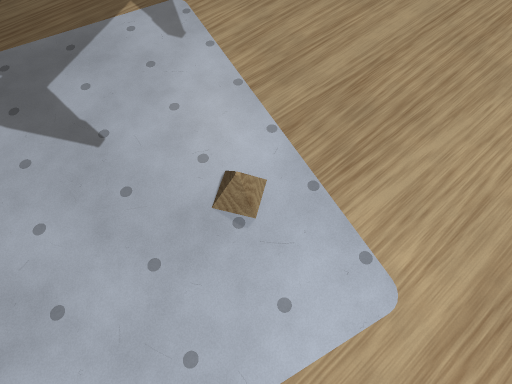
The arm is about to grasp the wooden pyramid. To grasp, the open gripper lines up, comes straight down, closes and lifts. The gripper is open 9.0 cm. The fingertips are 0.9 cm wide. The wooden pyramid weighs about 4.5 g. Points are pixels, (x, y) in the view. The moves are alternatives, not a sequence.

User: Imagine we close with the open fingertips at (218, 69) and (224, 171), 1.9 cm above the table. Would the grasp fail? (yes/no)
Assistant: yes

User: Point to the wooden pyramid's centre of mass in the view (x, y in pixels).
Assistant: (239, 188)

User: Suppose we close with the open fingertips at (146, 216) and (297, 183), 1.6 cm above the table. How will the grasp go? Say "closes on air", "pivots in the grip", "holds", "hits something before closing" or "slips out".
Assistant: slips out
